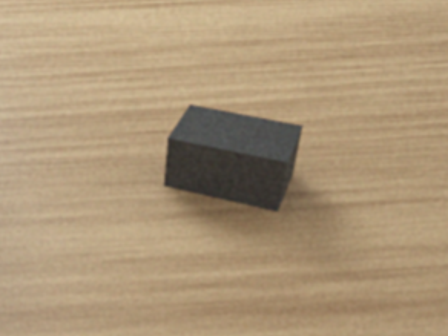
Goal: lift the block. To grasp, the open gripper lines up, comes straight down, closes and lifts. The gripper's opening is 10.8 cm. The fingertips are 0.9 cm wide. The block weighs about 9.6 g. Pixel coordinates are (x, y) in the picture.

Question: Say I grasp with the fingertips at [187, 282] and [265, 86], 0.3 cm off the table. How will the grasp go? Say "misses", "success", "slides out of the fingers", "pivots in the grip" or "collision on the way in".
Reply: success
